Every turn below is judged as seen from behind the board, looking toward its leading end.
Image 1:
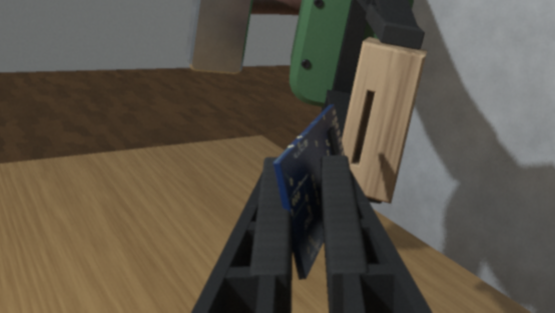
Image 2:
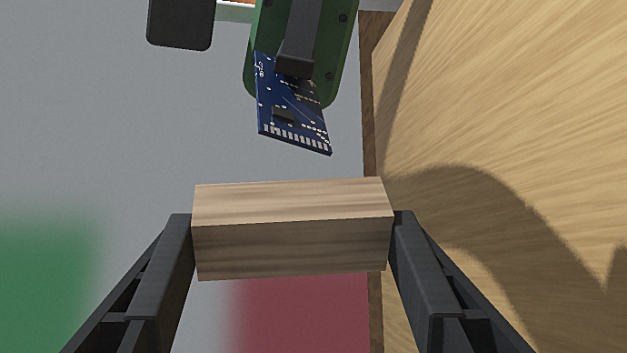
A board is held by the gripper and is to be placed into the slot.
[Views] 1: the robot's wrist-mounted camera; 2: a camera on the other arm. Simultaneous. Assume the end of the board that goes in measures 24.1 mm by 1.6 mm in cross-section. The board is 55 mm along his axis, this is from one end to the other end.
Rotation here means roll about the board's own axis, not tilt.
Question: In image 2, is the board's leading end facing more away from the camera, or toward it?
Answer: Toward
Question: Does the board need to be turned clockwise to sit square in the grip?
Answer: Yes
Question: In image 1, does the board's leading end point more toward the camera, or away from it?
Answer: Away
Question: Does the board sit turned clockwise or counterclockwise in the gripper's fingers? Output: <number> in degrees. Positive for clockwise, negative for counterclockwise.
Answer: -11
